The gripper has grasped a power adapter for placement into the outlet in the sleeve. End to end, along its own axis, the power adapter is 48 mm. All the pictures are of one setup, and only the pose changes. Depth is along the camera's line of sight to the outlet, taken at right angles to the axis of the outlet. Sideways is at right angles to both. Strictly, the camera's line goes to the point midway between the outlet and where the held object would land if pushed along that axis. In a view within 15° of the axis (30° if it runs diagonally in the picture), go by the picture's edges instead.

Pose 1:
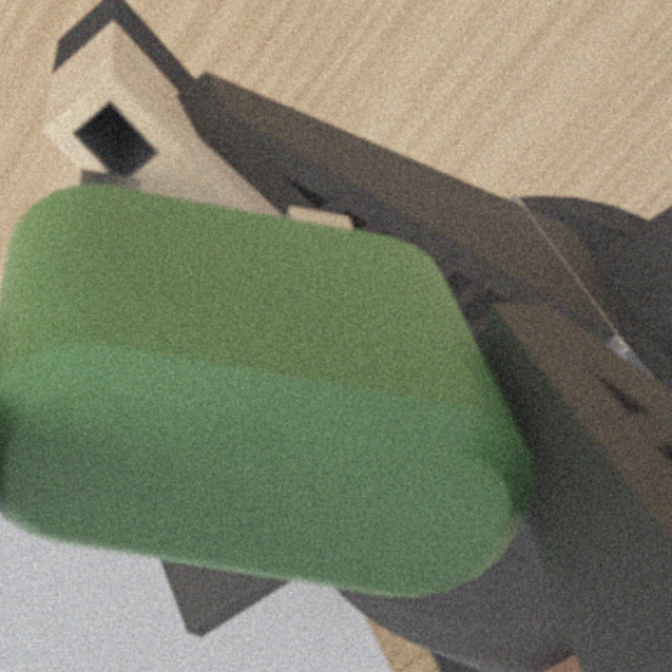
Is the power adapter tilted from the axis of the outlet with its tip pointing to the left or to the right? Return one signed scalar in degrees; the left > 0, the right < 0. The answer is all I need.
0

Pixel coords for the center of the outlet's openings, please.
(184, 215)

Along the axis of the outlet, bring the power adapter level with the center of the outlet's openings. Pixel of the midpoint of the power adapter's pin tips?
(209, 197)

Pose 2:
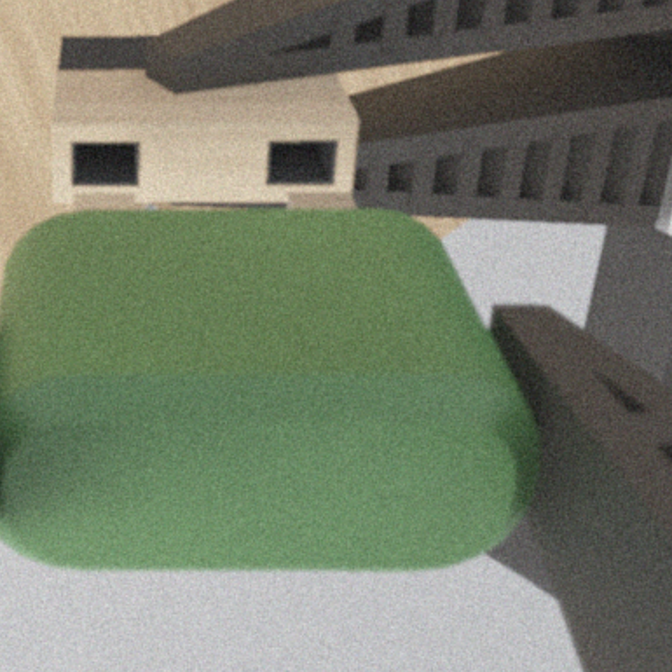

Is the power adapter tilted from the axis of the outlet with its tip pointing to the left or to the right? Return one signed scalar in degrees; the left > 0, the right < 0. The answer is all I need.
0

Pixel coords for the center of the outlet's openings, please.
(203, 163)

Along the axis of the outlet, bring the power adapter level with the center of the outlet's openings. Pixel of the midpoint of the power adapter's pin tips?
(203, 163)

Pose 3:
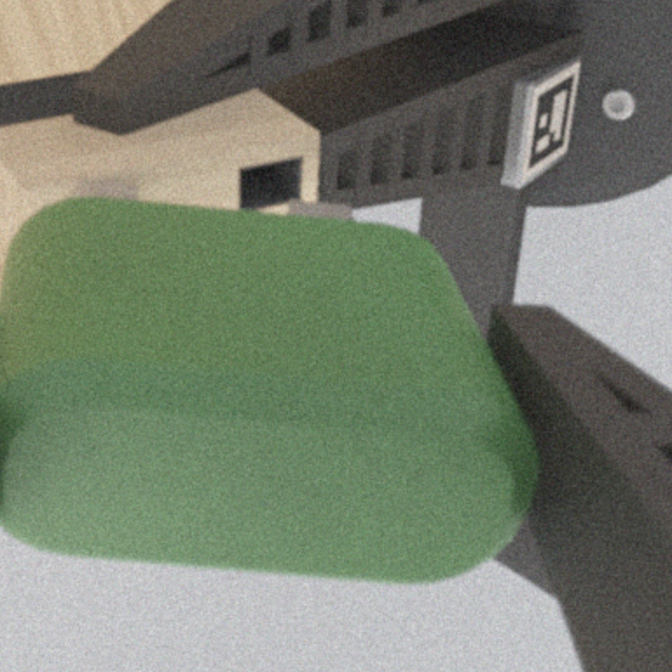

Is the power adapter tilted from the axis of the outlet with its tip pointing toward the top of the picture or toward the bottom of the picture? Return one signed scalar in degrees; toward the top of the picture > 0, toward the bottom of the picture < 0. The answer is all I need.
15

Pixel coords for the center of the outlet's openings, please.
(178, 203)

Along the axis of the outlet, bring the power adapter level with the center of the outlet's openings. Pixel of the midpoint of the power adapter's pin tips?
(191, 190)

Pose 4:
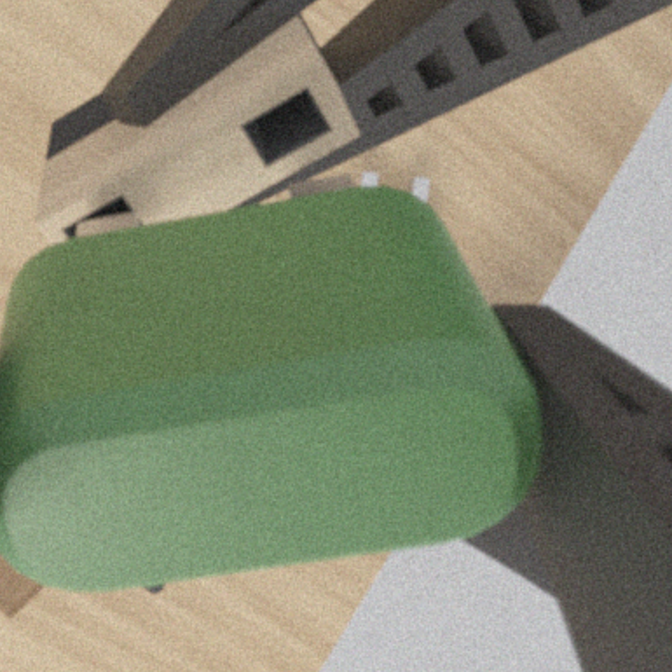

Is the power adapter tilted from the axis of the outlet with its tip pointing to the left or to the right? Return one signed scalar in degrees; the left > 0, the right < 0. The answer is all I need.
0

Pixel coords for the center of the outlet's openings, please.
(193, 181)

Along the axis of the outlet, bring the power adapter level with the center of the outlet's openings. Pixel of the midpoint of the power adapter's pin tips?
(213, 203)

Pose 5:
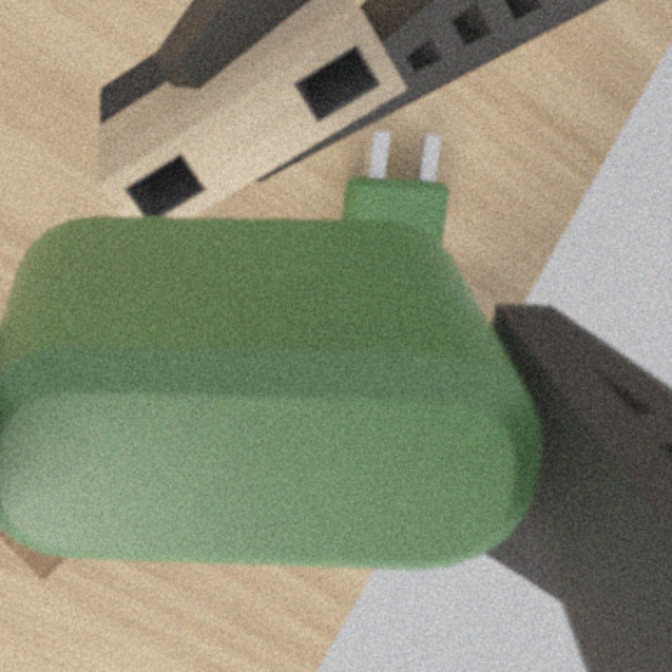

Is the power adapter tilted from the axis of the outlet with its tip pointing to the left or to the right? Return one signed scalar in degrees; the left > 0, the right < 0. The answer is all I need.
-1

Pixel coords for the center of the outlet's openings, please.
(248, 138)

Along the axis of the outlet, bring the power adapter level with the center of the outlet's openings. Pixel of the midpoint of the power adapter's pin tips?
(218, 188)

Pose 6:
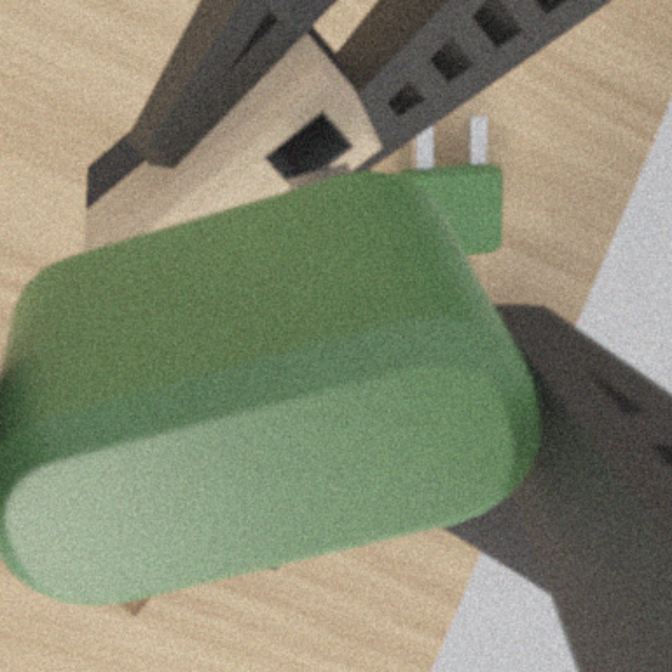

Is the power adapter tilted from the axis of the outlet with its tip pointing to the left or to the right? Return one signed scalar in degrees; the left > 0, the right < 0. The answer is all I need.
-1

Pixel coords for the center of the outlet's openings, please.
(227, 216)

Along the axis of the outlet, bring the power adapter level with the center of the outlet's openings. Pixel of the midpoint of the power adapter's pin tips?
(215, 200)

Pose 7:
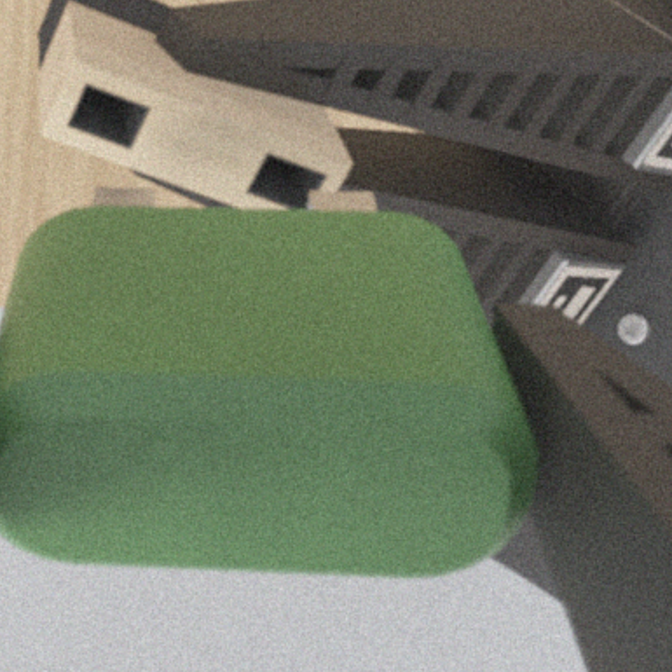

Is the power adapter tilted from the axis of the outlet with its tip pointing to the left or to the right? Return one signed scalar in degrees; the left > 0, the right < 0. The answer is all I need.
-6

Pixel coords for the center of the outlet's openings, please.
(199, 151)

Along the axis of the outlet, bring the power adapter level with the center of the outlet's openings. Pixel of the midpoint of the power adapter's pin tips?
(217, 157)

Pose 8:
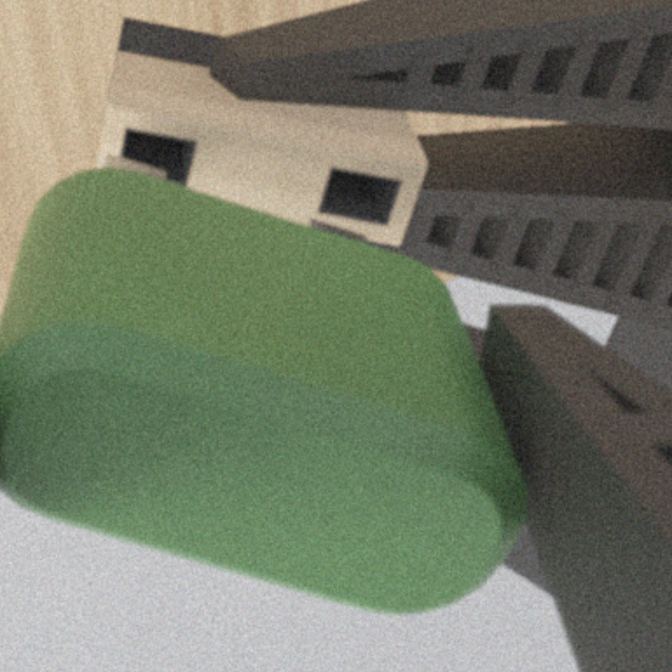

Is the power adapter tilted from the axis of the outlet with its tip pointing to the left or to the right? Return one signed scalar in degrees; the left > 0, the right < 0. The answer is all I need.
0

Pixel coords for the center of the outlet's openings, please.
(258, 177)

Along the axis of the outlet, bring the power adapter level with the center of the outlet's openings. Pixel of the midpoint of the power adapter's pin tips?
(229, 192)
